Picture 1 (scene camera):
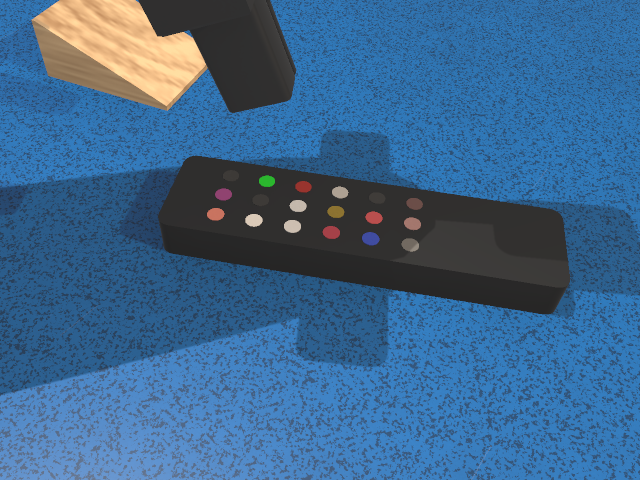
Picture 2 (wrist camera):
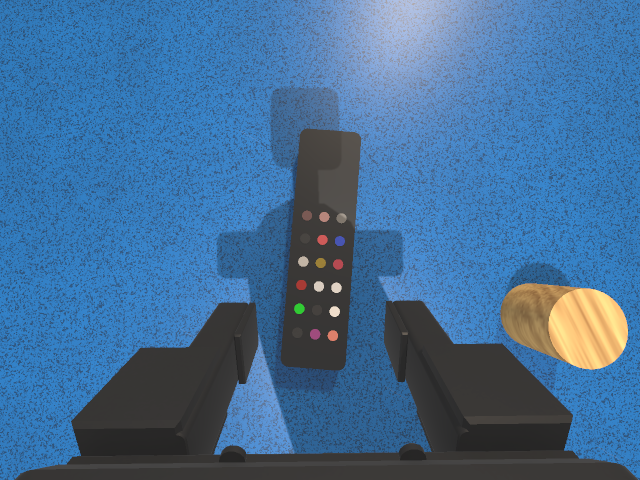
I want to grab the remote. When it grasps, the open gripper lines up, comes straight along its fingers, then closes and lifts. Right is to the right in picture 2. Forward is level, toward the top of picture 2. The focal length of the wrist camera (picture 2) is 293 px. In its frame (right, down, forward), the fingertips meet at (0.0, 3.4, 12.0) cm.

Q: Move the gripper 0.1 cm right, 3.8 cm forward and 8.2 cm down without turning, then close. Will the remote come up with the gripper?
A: Yes.

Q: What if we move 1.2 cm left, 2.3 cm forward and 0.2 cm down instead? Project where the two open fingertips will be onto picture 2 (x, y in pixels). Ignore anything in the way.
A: (230, 266) and (353, 265)

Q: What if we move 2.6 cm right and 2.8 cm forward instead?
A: (320, 255) and (444, 254)

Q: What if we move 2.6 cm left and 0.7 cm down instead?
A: (201, 320) and (321, 318)

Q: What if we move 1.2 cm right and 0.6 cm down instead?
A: (287, 320) and (408, 319)
